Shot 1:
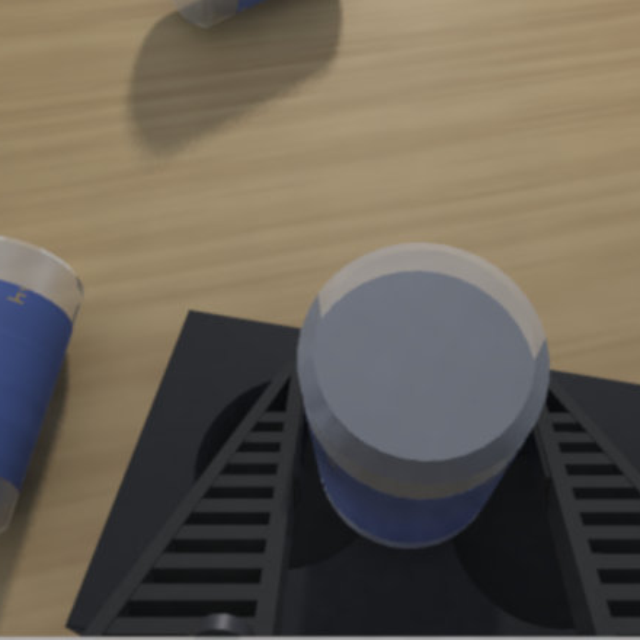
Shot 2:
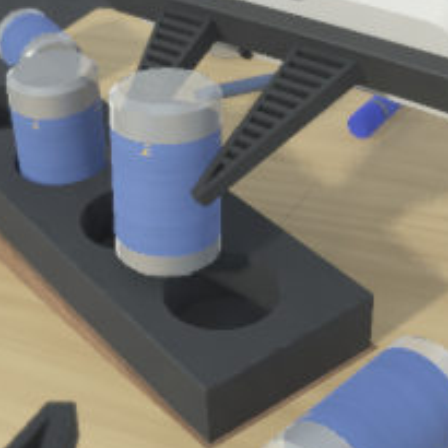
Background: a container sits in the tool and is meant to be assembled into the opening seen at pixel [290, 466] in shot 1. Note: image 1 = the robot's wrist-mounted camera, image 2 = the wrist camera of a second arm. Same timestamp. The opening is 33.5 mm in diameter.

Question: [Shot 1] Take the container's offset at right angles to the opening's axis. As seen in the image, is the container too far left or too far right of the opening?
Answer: Too far right
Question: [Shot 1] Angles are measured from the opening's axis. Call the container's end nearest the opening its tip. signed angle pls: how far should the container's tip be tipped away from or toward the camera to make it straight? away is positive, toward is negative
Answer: -7°
